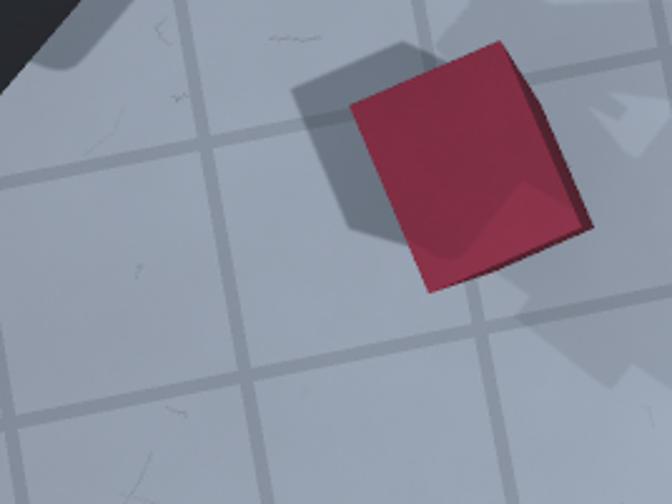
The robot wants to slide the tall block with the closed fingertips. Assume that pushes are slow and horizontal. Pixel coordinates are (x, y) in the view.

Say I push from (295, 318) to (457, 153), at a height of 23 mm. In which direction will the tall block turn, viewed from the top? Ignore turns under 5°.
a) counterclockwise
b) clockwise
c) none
b
